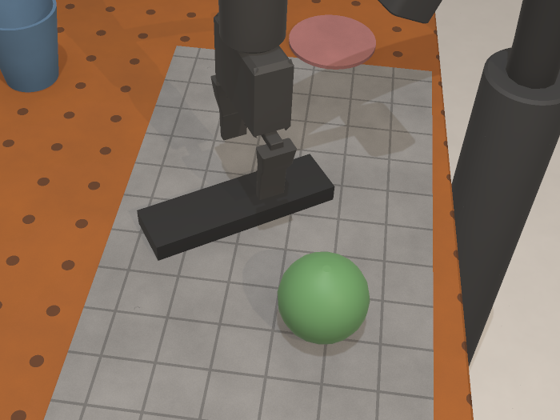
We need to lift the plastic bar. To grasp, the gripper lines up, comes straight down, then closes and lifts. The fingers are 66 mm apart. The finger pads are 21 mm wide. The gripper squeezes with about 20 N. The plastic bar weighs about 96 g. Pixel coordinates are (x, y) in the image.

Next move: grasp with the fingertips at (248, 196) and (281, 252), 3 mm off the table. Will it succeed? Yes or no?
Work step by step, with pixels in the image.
Way in: a finger hits the plastic bar at (237, 189).
Answer: No
